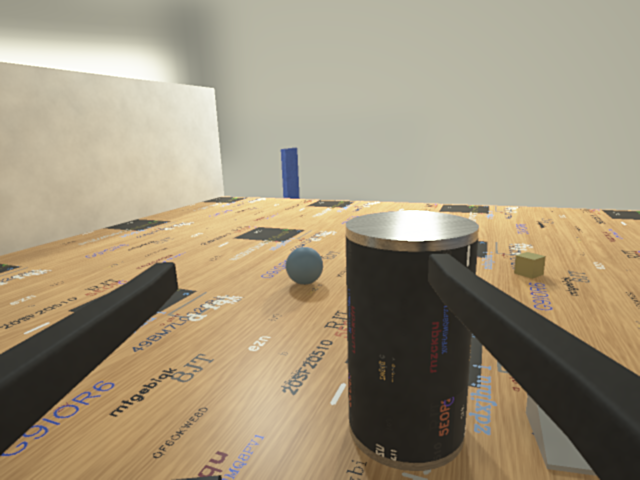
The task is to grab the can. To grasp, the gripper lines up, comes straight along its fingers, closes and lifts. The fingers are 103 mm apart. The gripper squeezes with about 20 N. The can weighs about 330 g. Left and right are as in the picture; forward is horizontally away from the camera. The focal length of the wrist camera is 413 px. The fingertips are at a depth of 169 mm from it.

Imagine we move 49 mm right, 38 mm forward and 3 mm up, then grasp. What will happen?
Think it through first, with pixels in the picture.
Open fingertips: [300, 242] and [508, 236]
Their height above the table: 116 mm
Way in: clear.
The fingers overlap it by 25 mm from their tips.
Width at the pads: 63 mm
Once gripped, the pads press on it about 20° from head-on.
Weight: about 330 g
Center of mass: [407, 331]
The pads can hold that.
Answer: It's held firmly, and lifts cleanly.

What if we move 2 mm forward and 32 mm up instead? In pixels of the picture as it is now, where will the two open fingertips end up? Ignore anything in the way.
[168, 197] and [430, 188]

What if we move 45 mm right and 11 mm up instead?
[286, 246] and [543, 238]

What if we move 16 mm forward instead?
[188, 264] and [418, 257]

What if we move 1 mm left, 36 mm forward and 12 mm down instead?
[202, 273] and [408, 267]
